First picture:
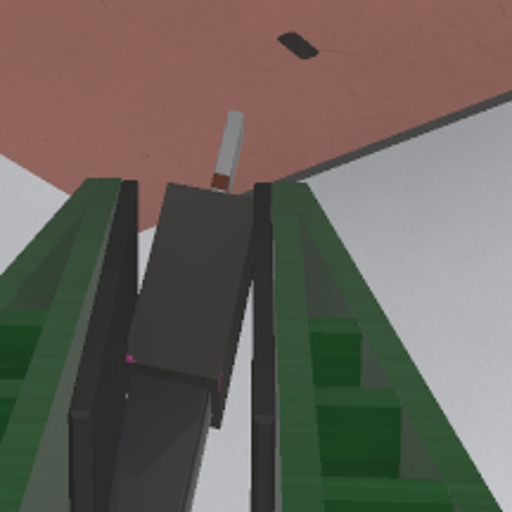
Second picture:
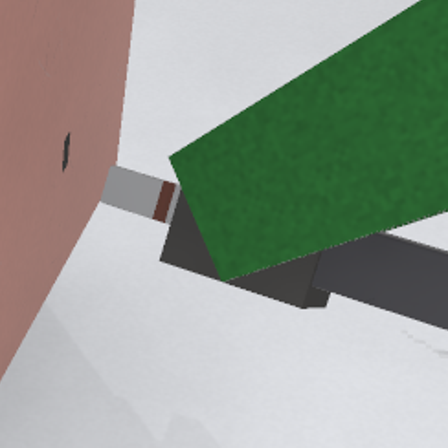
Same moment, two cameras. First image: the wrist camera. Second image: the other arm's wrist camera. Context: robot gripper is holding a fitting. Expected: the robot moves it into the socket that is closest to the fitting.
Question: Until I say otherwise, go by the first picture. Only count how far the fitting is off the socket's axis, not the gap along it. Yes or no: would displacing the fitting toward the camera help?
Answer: Yes

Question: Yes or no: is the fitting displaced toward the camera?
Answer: No

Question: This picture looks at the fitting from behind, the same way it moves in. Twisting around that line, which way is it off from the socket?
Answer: Clockwise.

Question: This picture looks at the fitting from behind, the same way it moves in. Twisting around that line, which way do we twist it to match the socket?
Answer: Counterclockwise.

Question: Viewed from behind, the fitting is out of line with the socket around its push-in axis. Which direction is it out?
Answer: Clockwise

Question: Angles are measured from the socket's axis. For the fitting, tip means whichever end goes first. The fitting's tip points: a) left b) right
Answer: b

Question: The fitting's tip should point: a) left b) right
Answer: a

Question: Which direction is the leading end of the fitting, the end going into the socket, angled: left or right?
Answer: right

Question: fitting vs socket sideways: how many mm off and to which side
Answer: 5.7 mm, left

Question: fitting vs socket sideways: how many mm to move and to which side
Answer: 5.7 mm, right

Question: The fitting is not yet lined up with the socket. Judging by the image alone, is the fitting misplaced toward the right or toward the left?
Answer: Toward the left
